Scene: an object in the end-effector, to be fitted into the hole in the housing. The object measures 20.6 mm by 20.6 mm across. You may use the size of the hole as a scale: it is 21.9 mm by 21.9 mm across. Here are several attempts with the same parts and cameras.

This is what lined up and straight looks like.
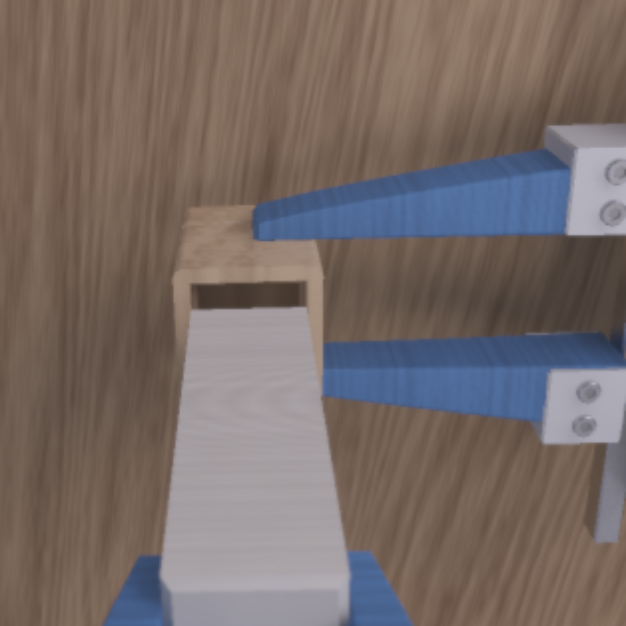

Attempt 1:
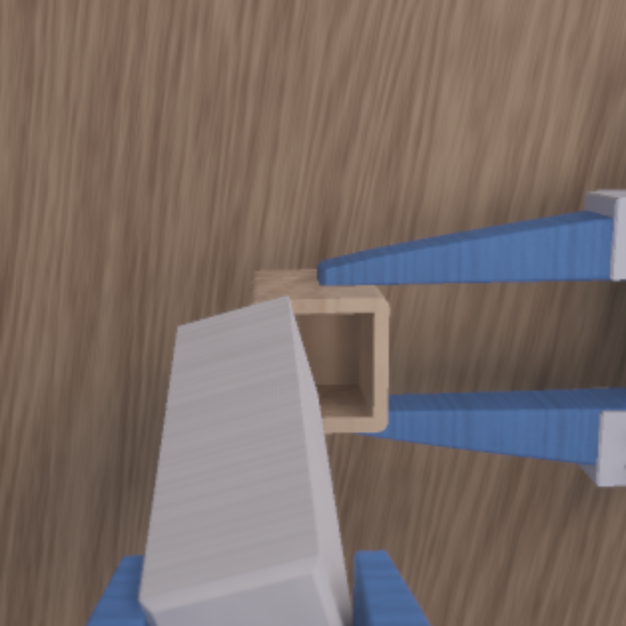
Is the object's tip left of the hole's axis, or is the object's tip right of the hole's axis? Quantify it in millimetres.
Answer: Left, 14.4 mm
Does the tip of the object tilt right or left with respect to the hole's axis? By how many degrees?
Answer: Left, 1 degree
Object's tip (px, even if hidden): [248, 358]
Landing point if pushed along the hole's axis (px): [249, 335]
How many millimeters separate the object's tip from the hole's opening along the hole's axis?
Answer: Unclear from nearly end-on: probably 4 to 27 mm. A look from the side would settle it.

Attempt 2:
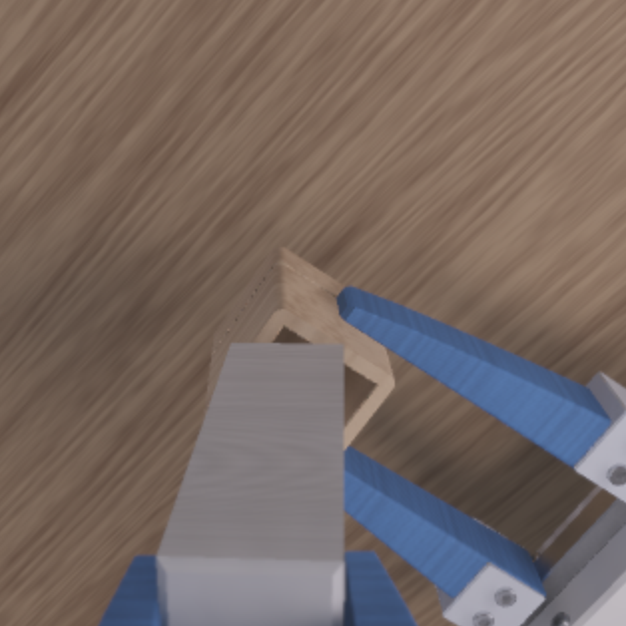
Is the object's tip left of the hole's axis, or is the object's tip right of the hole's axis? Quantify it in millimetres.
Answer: Left, 2.0 mm
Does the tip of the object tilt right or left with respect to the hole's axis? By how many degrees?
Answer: Right, 4 degrees
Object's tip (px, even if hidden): [287, 394]
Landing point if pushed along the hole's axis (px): [286, 372]
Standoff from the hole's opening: 10.7 mm

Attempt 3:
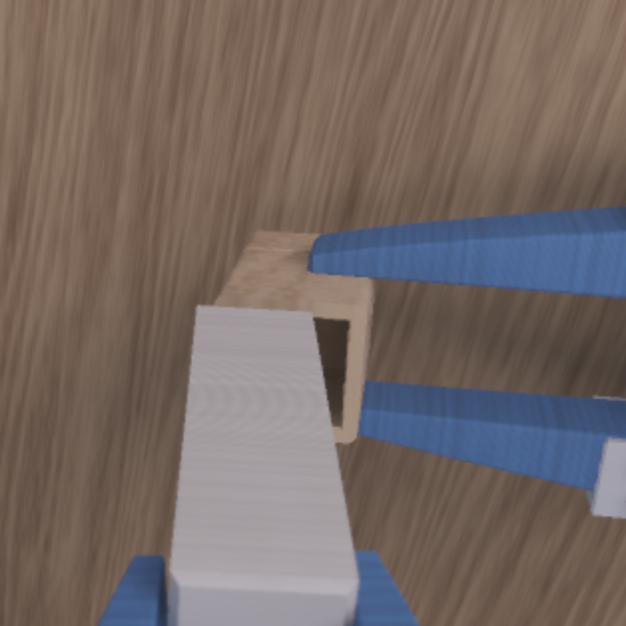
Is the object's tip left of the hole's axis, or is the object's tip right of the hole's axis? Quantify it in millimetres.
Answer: Left, 7.1 mm
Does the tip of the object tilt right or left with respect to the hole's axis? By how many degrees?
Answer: Left, 9 degrees
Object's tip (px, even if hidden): [250, 358]
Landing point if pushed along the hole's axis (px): [254, 348]
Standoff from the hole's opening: 5.2 mm

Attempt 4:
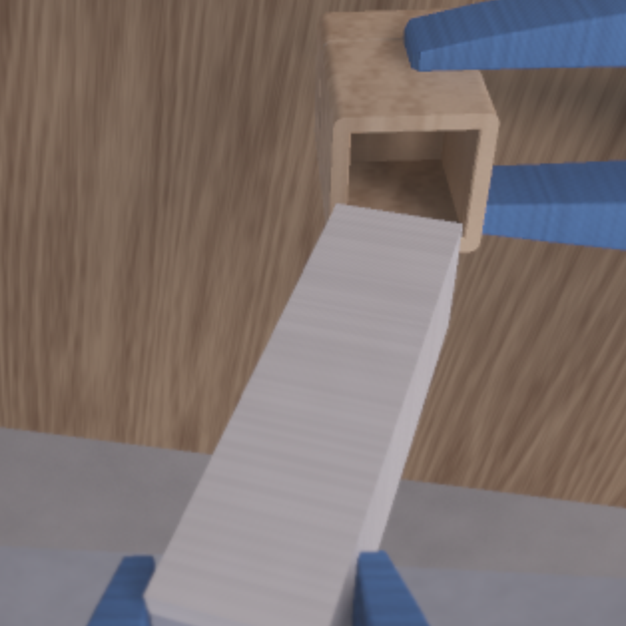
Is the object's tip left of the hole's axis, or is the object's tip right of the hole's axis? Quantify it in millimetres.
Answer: Left, 5.0 mm
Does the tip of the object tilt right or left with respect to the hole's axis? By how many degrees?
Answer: Right, 19 degrees
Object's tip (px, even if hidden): [395, 261]
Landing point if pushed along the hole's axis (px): [383, 202]
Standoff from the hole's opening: 18.3 mm

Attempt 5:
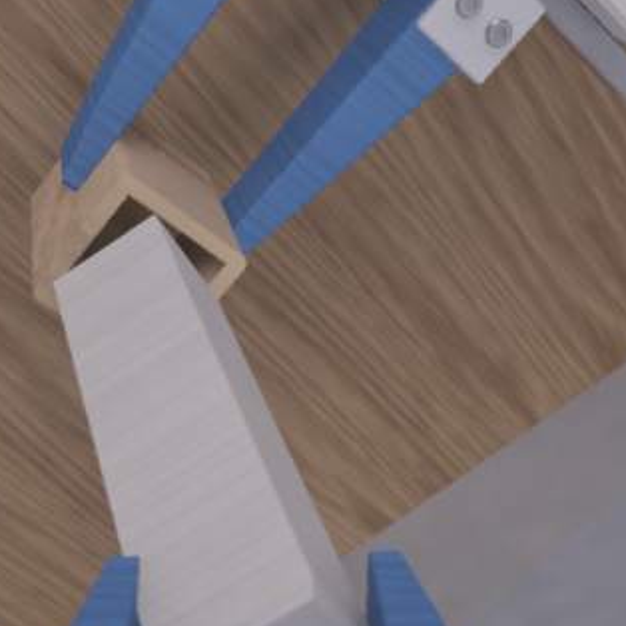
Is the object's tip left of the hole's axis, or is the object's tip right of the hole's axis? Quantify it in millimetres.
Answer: Left, 1.2 mm
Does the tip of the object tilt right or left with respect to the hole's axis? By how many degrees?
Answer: Left, 4 degrees
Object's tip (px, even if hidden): [135, 285]
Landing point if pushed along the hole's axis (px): [132, 272]
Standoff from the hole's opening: 5.2 mm

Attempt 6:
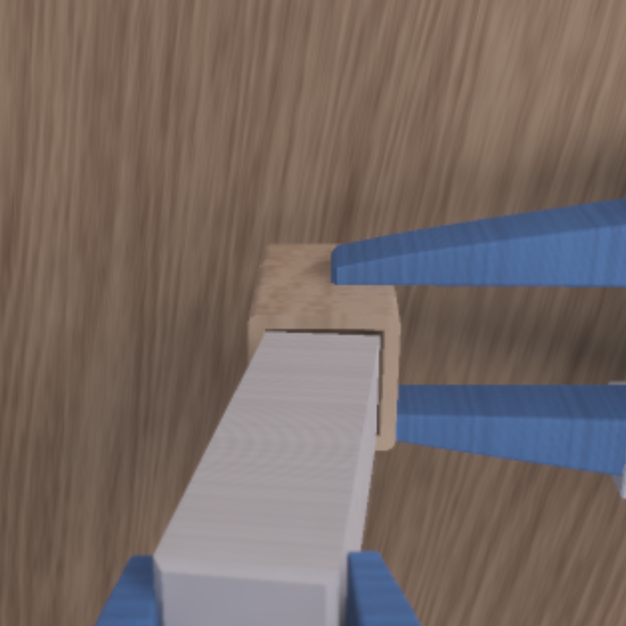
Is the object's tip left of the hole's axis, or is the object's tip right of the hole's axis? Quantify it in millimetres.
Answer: Left, 0.2 mm
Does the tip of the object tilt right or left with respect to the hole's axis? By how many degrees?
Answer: Right, 5 degrees
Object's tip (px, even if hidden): [322, 384]
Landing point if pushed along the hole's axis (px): [322, 371]
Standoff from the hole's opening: 6.0 mm

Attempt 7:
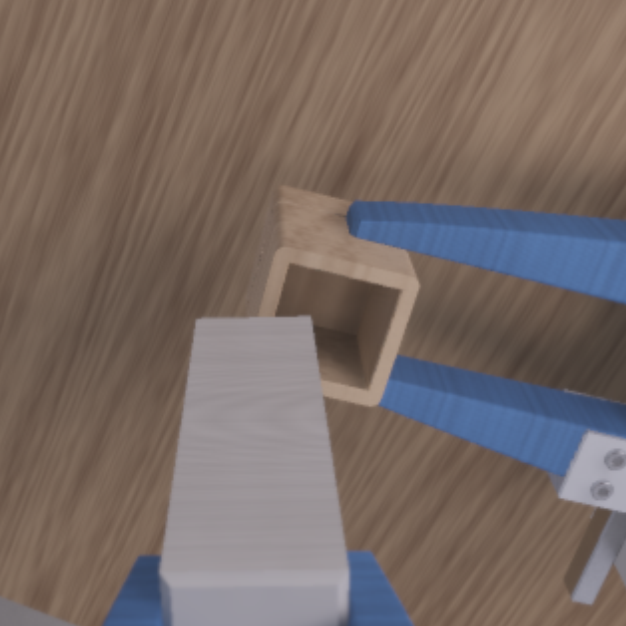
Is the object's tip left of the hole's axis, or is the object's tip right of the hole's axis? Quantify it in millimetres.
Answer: Left, 14.5 mm
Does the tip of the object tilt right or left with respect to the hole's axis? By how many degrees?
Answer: Left, 1 degree
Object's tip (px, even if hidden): [254, 367]
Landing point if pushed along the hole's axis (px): [255, 340]
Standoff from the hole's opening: 12.5 mm
